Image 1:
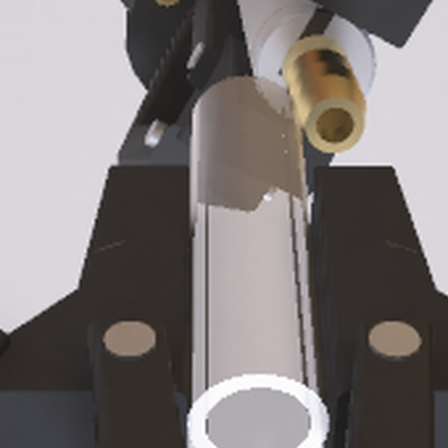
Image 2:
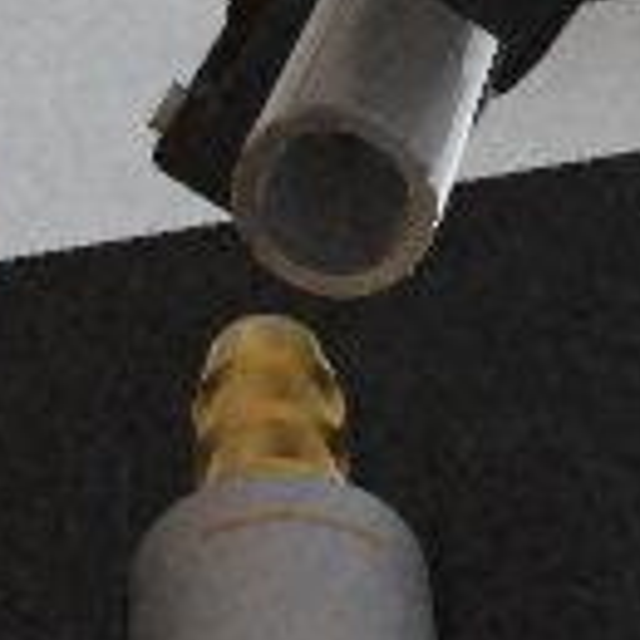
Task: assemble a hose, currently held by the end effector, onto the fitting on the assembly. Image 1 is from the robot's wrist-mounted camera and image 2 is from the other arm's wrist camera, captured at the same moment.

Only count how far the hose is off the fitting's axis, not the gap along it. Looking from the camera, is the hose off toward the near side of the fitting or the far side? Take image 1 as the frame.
Near side
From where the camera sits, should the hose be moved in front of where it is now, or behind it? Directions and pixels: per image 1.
behind
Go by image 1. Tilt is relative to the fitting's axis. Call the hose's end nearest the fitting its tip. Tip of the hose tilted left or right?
Right
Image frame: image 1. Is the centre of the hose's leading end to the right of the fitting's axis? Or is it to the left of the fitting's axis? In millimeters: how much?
Left, 10.6 mm
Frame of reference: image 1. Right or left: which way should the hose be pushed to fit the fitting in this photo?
It should be pushed to the right.
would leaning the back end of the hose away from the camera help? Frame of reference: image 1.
no
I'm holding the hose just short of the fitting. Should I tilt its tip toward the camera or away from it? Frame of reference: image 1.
Away from the camera.
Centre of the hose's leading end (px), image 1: (245, 120)
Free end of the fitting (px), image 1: (335, 125)
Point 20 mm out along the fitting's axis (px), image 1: (356, 186)
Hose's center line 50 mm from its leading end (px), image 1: (257, 415)
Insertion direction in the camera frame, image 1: [-0.05, -0.42, 0.90]
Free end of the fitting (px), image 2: (265, 363)
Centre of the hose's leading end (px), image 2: (333, 204)
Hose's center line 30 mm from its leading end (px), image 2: (404, 32)
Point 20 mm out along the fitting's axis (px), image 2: (257, 206)
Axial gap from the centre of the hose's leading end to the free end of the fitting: 2.0 mm
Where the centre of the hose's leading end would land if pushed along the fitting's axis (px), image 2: (334, 220)
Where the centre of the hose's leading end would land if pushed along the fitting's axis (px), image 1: (244, 114)
